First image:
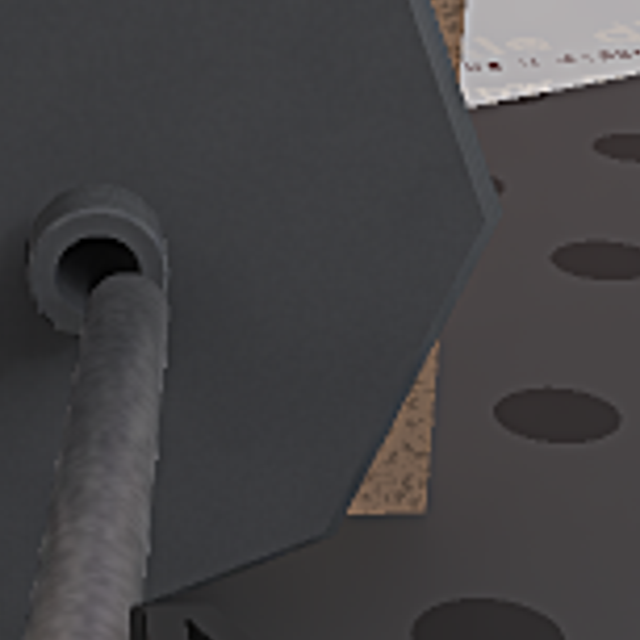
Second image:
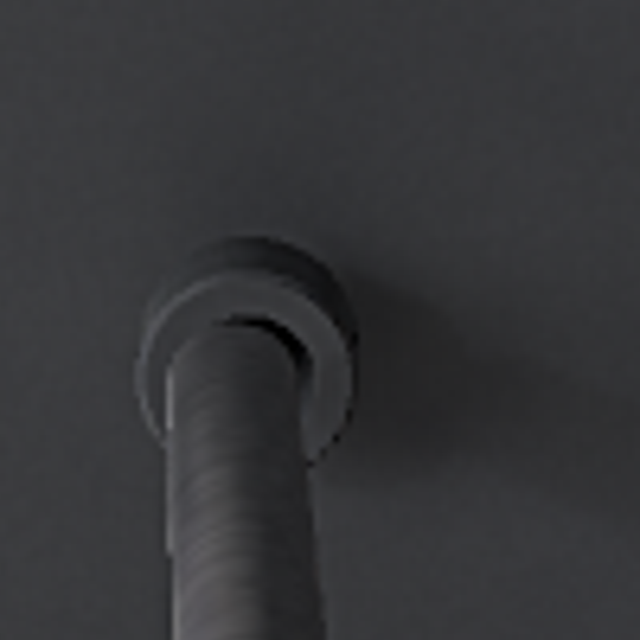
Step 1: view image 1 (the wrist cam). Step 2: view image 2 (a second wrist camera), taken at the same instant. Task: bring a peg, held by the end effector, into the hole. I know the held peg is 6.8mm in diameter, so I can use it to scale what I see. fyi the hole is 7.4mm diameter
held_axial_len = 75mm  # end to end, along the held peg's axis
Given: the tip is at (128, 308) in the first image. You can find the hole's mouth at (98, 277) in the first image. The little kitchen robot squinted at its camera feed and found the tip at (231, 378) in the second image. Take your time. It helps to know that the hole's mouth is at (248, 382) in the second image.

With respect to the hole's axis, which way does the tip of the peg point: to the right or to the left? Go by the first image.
Right
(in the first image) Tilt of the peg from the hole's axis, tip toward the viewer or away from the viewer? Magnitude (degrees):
Away, 1°
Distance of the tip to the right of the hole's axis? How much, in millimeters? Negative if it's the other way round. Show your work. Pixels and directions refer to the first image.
Tip at (128, 308), hole at (98, 277)
Gap along the axis ≈ 5.6 mm
Pushed straight in, it lands at (126, 282)
Its miss has a component of 27.3 px to the right
Scale that way ≈ 11.73 px/mm
Offset = 27.3 / 11.73 = 2.3 mm
=> 2.3
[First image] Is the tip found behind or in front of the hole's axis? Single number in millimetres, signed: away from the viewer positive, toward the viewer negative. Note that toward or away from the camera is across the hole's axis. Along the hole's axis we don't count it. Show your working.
The first image: tip at (128, 308), hole at (98, 277)
The second image: tip at (231, 378), hole at (248, 382)
Let g be the gap along the axis, d the offset away from the first image's camera, and s the offset to the right in the first image
s ≈ 2.3 mm
In the first image it looks 2.7 mm out along the axis: 0.38 g + 0.93 d - 0.02 s = 2.7
In the second image it looks -0.2 mm out along the axis: 0.35 g - 0.56 d - 0.75 s = -0.2
Solving: g = 5.5 mm, d = 0.7 mm
=> 0.7
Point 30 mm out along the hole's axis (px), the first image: (107, 438)
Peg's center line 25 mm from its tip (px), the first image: (109, 445)
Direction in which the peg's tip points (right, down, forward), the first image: [0.09, -0.53, 0.84]
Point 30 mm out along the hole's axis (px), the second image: (244, 618)
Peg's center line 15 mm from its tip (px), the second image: (241, 513)
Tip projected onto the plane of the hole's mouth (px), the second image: (233, 341)
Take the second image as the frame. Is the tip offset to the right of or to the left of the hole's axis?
Left
